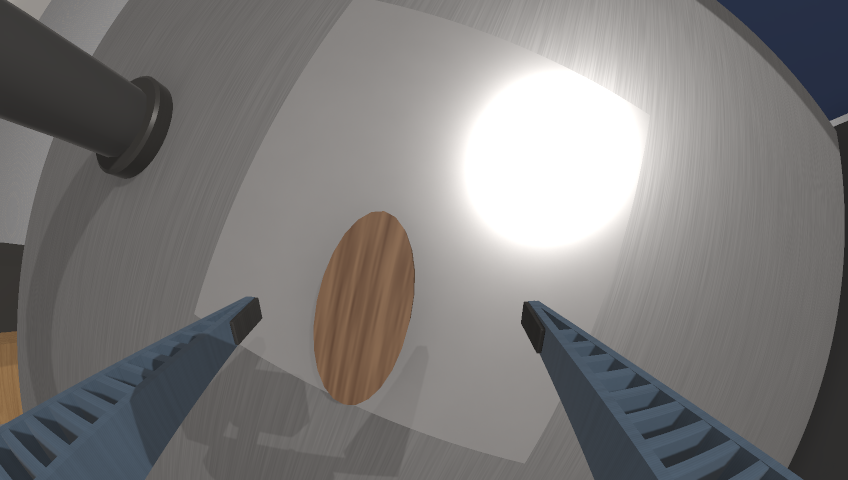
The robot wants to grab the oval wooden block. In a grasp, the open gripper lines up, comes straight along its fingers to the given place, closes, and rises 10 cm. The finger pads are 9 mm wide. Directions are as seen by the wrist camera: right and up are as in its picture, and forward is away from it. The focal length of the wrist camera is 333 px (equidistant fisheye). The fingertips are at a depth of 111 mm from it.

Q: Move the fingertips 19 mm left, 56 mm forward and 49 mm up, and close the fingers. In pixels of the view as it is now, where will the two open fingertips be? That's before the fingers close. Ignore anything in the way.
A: (277, 195) and (454, 192)

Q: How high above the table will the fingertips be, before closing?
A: 31 mm

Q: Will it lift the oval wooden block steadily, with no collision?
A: No.
